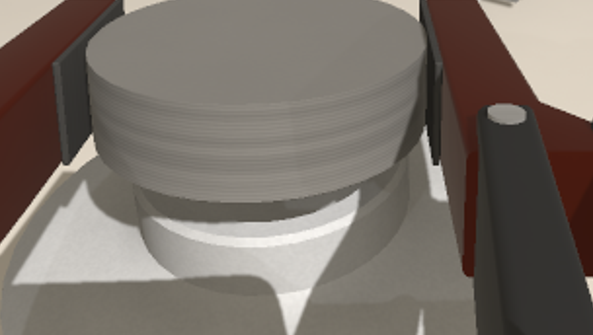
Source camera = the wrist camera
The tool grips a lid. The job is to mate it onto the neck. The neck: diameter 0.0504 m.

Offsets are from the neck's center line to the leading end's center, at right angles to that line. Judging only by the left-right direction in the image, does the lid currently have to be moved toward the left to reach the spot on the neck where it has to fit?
No
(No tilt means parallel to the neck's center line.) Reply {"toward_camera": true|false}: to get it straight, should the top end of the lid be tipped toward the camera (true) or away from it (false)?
{"toward_camera": true}
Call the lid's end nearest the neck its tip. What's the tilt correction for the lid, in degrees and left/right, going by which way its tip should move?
3° right
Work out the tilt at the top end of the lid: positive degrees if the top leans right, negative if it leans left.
+3°
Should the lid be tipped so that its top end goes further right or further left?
left
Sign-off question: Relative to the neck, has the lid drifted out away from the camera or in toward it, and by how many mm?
In toward the camera, 5 mm
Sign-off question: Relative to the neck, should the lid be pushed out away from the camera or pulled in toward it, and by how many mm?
Out away from the camera, 5 mm
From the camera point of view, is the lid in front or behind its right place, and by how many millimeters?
In front, 5 mm
